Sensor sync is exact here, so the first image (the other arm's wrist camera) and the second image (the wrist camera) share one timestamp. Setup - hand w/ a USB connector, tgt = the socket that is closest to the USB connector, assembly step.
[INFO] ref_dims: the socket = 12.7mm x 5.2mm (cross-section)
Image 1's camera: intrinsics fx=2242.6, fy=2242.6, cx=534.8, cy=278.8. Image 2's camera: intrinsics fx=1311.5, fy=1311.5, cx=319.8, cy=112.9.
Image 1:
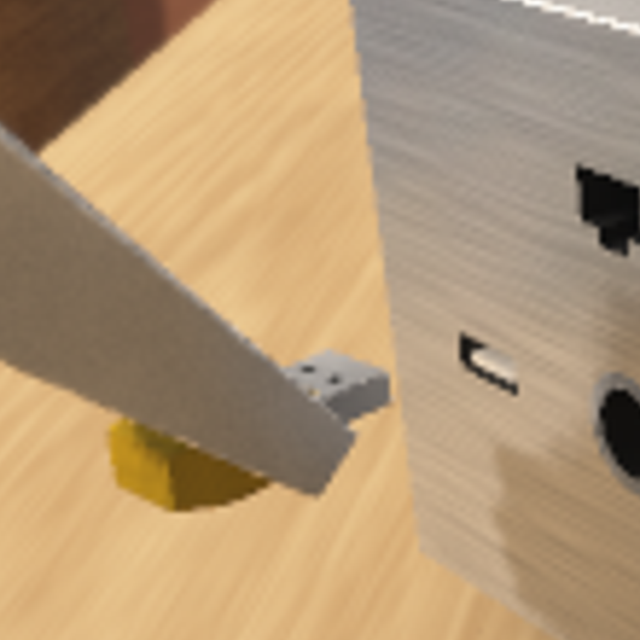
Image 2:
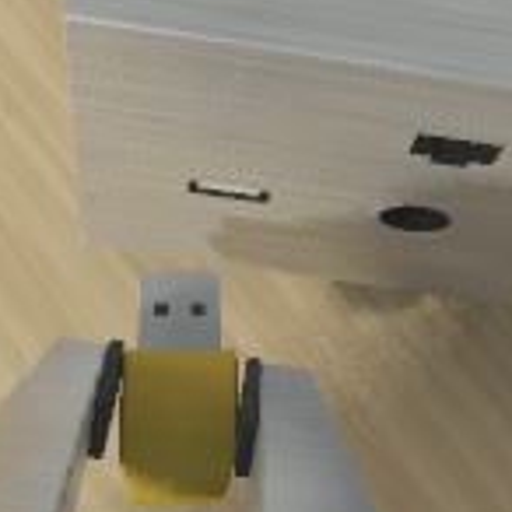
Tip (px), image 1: (360, 375)
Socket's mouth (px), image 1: (487, 363)
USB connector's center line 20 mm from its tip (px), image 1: (228, 432)
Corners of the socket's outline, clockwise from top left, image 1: (457, 331), (514, 358), (518, 397), (462, 368)
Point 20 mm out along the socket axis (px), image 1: (350, 413)
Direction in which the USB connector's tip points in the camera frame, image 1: [0.73, -0.31, 0.61]
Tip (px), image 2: (179, 276)
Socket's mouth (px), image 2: (228, 192)
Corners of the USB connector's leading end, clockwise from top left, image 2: (138, 271), (221, 272), (219, 281), (138, 280)
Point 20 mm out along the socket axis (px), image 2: (211, 317)
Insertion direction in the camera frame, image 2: [0.10, -0.90, 0.43]
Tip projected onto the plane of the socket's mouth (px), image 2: (194, 183)
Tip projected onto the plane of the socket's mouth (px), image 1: (462, 339)
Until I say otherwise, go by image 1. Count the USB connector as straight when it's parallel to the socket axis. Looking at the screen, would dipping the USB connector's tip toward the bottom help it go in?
Yes
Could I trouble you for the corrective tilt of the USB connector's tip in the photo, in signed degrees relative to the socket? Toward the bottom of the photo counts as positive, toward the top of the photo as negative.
+3°
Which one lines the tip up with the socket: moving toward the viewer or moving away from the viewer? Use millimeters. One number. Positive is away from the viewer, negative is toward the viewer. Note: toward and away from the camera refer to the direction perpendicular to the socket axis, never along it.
-4
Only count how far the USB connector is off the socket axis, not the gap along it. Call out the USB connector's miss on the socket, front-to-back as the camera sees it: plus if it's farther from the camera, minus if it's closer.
+4 mm
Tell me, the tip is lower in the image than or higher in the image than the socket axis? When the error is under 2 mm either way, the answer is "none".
Higher
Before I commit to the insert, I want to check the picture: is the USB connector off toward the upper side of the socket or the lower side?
It's off toward the upper side in the picture.
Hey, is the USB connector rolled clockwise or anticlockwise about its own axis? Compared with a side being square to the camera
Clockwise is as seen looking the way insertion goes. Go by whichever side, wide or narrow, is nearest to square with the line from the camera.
Clockwise
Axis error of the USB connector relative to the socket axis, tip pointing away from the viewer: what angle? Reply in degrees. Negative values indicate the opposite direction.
7
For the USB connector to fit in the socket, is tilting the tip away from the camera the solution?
No
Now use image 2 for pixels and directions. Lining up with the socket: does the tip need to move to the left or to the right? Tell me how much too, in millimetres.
5 mm right
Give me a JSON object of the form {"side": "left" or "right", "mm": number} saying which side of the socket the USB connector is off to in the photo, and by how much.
{"side": "left", "mm": 5}
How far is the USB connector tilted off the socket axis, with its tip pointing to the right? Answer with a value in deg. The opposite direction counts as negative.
-8
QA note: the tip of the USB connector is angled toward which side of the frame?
Left
